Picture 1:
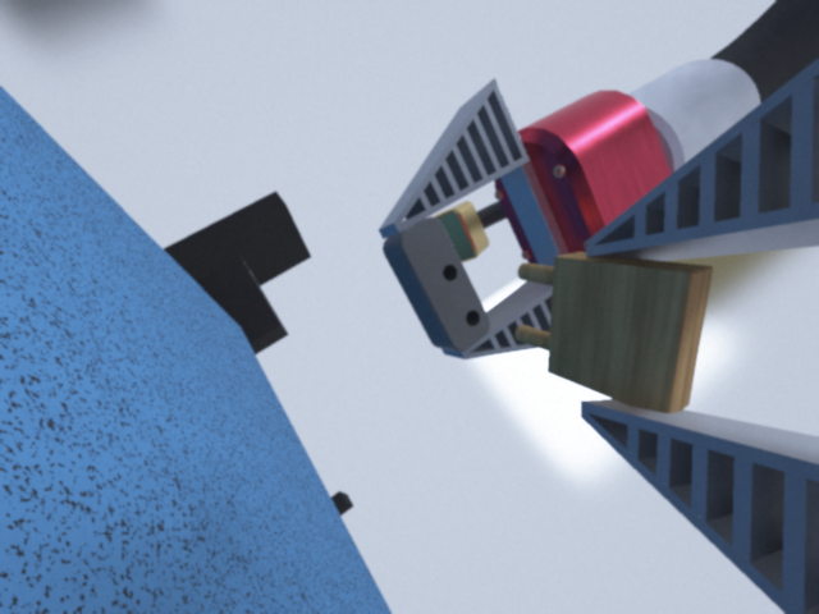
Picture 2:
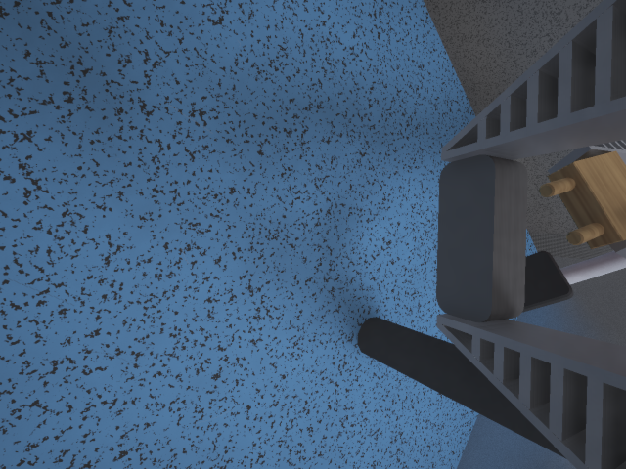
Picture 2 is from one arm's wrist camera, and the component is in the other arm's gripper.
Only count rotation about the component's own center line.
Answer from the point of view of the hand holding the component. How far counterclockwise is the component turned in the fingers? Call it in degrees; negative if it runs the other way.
14.2

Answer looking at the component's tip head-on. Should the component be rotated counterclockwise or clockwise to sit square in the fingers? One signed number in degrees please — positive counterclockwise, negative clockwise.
14.2

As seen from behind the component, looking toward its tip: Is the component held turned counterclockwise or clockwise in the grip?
counterclockwise
